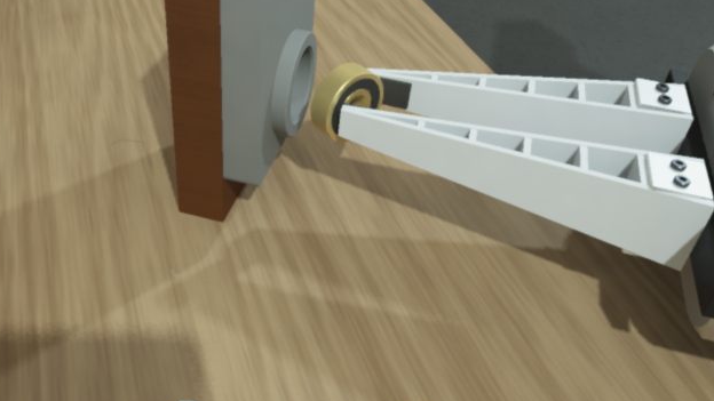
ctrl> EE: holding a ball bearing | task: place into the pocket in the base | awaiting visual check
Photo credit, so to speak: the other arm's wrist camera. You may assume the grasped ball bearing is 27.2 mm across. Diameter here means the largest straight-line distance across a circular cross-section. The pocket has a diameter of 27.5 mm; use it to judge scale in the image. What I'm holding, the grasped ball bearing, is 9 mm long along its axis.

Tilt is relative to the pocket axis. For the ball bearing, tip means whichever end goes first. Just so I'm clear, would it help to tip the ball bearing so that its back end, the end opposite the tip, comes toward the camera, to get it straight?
No
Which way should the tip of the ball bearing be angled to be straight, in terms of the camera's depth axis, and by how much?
Toward the camera, 30°
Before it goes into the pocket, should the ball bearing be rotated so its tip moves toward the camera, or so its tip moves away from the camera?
It should be rotated so its tip moves toward the camera.
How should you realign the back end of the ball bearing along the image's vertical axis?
Tilt it up
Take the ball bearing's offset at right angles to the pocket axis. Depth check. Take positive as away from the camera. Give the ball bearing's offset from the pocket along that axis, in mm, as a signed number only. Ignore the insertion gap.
-5
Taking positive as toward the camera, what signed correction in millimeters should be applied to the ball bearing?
-5 mm
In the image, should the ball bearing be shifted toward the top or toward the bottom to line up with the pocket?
Toward the top
